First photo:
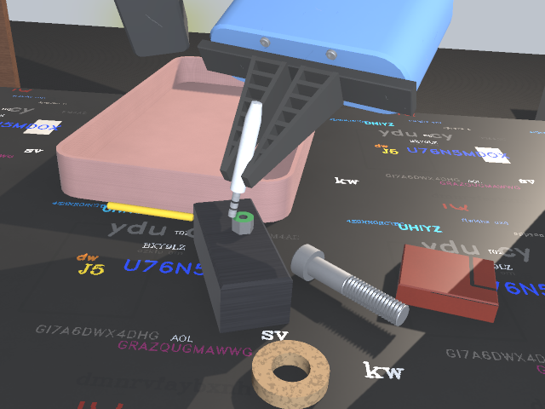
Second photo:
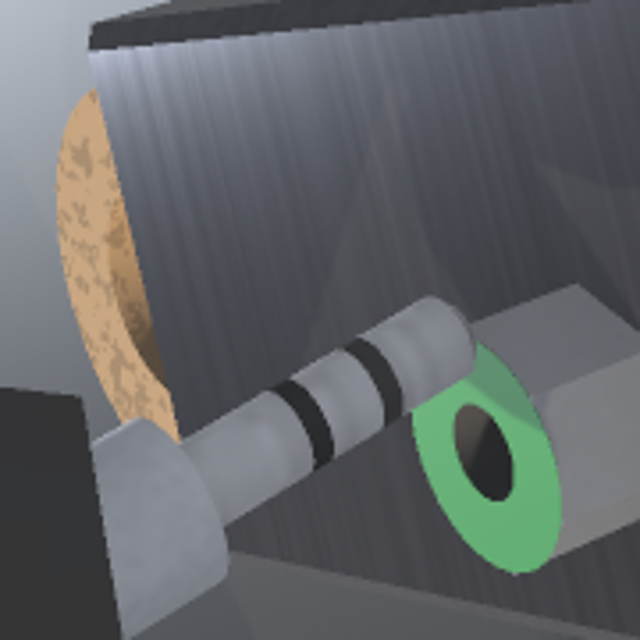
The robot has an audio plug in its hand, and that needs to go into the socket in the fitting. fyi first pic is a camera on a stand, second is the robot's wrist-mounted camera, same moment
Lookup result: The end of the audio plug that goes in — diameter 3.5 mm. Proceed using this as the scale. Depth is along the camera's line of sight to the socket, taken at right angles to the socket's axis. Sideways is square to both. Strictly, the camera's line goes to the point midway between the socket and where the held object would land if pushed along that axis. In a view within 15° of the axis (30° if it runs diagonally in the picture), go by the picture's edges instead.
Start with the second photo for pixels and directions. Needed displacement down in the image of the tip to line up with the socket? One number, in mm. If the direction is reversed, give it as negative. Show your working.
Tip at [456, 330], socket at [484, 452]
Gap along the axis ≈ 0.4 mm
Pushed straight in, it lands at [463, 327]
Its miss has a component of 123.5 px up in the image
Scale that way ≈ 25.7 px/mm
Offset = 123.5 / 25.7 = 4.8 mm
Final answer: 4.8
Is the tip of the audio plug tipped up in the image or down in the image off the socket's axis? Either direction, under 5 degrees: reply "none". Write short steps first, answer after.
Tip at [456, 330]
10 mm back along its center line: [259, 449]
If it were straight, that would be at [251, 408]
The difference has a component of 40.2 px down in the image
At about 26.88 px/mm, that's 40.2 / 26.88 = 1.5 mm
Its rear end leans asin(1.5 / 10) = 9° that way, so its tip points up in the image
Final answer: Up
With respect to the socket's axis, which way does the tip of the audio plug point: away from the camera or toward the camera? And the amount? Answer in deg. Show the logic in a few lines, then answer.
If it were straight, the audio plug would be seen about 58° from end-on
It's seen about 63° from end-on
Its rear end leans 63 - 58 = 5° away from the camera, so its tip points toward the camera
Final answer: Toward, 5 degrees
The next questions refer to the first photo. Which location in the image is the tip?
[231, 216]
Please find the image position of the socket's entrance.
[243, 217]
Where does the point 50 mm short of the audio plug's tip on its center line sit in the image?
[254, 112]
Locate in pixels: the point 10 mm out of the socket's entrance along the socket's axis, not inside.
[243, 197]
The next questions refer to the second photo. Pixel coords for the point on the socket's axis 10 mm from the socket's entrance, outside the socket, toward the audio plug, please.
[281, 536]
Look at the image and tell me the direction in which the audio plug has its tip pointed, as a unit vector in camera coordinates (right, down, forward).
[0.81, -0.33, 0.49]
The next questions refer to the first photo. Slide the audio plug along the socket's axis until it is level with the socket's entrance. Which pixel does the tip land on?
[231, 217]
